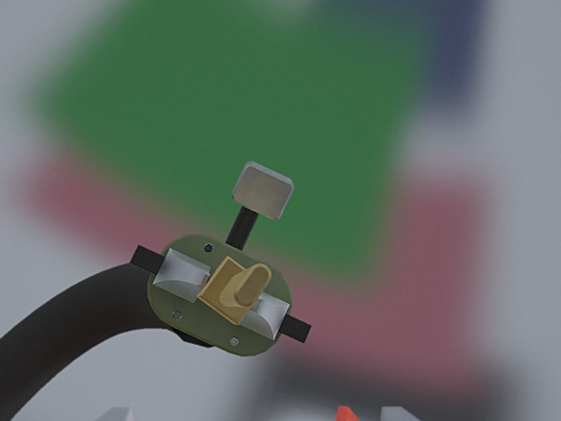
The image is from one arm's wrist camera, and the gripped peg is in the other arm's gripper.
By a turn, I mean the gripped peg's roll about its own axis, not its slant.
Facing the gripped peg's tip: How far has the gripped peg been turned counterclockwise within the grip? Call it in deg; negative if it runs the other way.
-11
